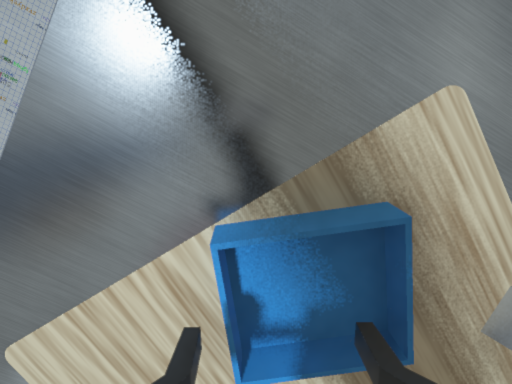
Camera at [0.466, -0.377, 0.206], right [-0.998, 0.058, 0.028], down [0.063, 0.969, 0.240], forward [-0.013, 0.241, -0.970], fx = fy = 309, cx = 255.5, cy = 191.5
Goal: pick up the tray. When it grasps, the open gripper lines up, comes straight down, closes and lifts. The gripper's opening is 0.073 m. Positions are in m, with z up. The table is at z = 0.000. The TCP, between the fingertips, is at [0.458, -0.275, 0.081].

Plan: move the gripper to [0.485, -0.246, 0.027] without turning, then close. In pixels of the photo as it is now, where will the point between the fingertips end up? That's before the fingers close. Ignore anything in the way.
[231, 320]

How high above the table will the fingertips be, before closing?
0.027 m

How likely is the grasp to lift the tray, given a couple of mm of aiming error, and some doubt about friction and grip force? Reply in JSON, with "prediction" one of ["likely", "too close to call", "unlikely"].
{"prediction": "likely"}
